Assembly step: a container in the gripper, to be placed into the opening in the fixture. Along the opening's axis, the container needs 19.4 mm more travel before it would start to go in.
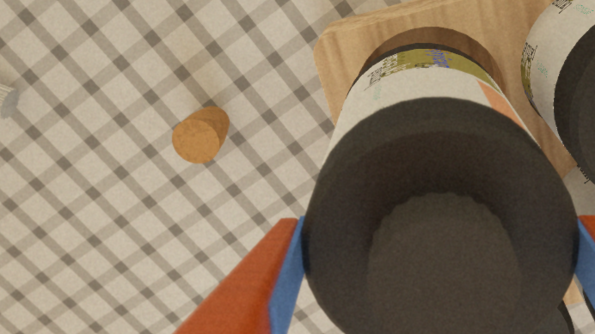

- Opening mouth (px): [429, 104]
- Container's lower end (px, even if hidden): [422, 123]
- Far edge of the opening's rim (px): [441, 173]
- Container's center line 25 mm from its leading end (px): [425, 144]
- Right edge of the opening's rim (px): [505, 90]
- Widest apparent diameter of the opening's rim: 154 px
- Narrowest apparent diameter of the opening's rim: 147 px
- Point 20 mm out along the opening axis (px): [432, 120]
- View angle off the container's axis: 16°
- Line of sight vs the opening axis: 17°
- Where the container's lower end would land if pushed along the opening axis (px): [420, 107]
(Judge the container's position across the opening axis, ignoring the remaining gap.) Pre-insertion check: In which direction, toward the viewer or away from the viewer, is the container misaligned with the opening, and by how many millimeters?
Away from the viewer, 0.8 mm
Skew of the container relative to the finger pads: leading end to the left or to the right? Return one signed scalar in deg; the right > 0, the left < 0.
0
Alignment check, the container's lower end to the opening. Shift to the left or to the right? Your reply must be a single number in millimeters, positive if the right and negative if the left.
3.6
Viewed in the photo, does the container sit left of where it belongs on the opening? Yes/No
Yes
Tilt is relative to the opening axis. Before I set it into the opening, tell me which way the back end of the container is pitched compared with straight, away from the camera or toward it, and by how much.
Toward the camera by 2°
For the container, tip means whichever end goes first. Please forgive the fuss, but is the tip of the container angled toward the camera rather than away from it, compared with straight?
No
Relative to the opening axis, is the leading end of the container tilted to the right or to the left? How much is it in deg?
0°
